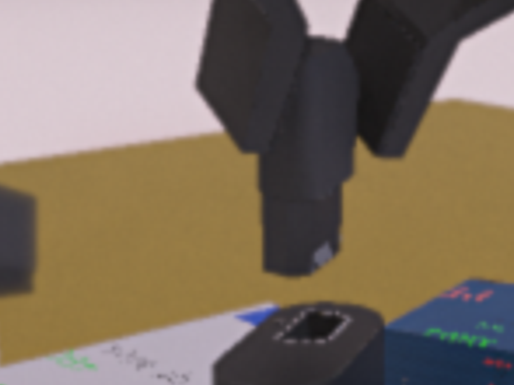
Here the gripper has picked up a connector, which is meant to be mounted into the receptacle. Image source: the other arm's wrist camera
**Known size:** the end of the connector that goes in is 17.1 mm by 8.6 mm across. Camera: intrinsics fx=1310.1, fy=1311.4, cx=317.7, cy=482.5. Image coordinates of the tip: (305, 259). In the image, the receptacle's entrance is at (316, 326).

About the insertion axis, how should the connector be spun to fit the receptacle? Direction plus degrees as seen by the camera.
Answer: CCW 10°
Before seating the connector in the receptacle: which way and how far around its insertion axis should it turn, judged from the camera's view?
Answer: counterclockwise 10°
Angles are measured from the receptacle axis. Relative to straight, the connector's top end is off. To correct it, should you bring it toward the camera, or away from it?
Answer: away
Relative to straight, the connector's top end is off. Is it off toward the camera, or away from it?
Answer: toward
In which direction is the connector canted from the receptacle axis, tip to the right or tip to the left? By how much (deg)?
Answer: 1° left
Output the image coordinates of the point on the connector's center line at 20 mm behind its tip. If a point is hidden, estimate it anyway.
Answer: (306, 155)
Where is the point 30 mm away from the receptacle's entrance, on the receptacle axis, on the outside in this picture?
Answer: (315, 165)
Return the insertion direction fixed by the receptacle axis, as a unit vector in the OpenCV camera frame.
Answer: [0.01, 0.91, 0.42]
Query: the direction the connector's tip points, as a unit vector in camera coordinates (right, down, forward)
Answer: [-0.02, 0.82, 0.57]
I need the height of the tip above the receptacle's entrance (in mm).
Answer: 12.7
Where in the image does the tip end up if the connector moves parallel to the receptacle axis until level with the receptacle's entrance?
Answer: (305, 325)
